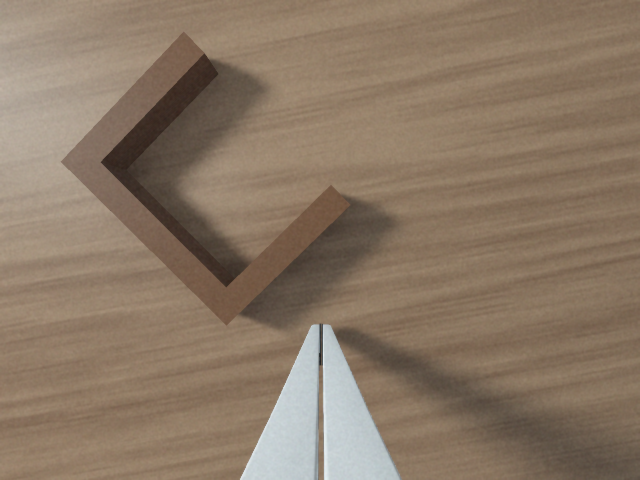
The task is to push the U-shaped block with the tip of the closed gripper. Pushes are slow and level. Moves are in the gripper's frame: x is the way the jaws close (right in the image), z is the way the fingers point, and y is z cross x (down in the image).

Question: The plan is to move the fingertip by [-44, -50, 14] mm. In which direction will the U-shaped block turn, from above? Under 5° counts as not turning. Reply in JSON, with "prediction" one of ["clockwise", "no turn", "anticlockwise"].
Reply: {"prediction": "no turn"}
